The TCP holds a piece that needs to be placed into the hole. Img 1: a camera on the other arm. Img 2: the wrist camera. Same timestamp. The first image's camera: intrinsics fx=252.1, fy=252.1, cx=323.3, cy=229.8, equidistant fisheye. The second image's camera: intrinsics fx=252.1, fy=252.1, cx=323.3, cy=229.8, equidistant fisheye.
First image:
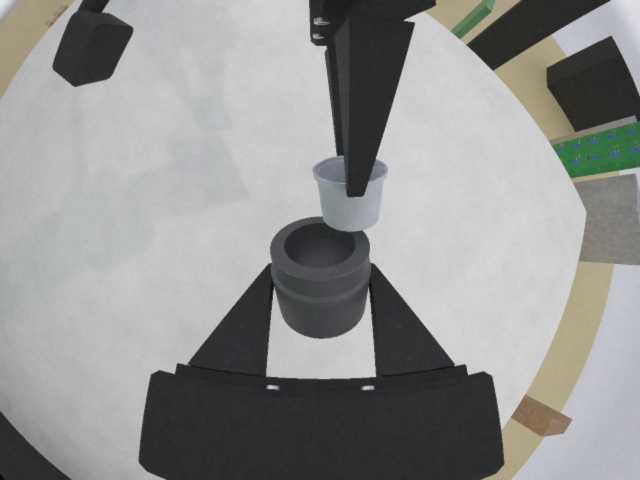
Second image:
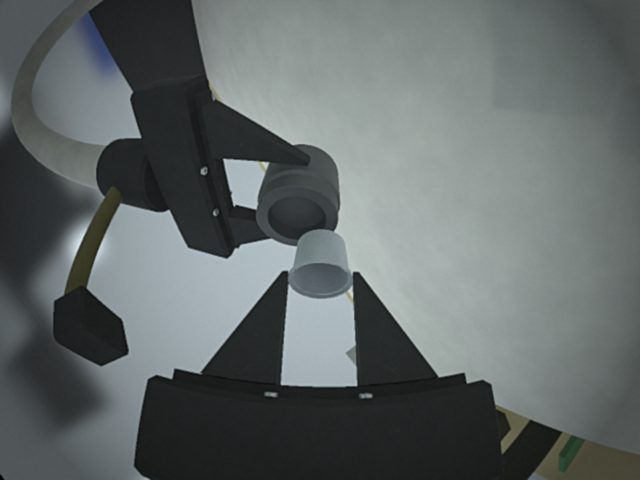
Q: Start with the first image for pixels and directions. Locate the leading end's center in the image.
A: (351, 214)
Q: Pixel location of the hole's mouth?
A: (319, 242)
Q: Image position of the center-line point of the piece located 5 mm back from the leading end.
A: (350, 205)
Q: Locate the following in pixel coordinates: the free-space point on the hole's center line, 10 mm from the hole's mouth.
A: (318, 224)
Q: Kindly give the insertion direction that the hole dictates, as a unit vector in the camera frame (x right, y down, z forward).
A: [0.03, 0.81, 0.58]
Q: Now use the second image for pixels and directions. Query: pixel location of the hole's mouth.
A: (296, 219)
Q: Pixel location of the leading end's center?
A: (321, 247)
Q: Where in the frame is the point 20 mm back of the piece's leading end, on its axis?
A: (320, 275)
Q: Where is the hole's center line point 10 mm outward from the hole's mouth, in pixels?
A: (295, 233)
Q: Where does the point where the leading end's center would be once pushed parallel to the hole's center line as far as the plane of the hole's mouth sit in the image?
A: (321, 239)
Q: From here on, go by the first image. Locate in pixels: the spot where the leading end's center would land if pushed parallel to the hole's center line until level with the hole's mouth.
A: (350, 224)
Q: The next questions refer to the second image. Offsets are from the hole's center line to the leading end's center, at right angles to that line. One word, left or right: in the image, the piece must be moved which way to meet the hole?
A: left
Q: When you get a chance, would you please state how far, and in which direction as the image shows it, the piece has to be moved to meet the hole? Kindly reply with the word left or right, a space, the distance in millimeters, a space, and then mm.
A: left 14.6 mm
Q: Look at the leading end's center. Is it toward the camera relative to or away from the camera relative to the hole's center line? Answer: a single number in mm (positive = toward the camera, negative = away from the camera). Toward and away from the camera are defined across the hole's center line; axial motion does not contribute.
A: -14.5
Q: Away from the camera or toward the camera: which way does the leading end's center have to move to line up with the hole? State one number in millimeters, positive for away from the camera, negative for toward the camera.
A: -14.5
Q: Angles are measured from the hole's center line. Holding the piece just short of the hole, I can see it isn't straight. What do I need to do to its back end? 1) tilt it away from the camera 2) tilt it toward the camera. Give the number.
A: 1
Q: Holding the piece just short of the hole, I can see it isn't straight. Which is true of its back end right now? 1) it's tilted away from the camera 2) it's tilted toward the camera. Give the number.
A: 2
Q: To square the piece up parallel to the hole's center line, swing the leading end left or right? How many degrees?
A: left, 1°
